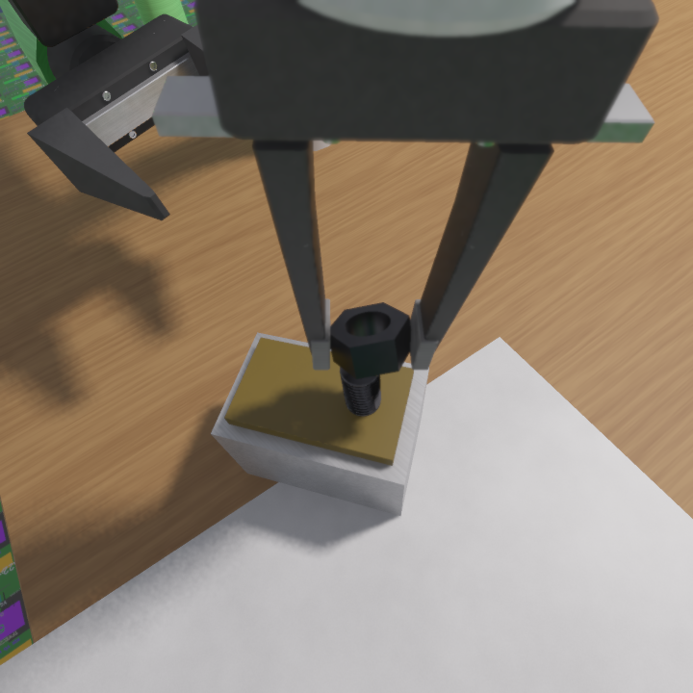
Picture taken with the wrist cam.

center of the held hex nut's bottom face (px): [373, 354]
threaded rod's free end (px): [359, 367]
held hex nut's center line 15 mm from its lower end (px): [368, 327]
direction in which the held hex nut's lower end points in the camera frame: [0.18, 0.82, 0.54]
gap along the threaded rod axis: 10.0 mm
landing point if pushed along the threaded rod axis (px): [373, 365]
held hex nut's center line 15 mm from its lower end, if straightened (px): [372, 336]
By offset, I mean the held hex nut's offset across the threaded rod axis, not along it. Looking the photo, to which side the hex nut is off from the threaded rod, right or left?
Right
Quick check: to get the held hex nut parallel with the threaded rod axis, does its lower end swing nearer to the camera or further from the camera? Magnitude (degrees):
further, 24°
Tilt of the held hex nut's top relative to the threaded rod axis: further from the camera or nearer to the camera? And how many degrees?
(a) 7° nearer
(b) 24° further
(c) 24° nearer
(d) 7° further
b
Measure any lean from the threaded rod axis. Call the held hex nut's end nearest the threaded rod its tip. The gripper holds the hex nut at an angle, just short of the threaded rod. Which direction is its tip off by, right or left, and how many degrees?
Right, 5 degrees
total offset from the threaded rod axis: 6.9 mm
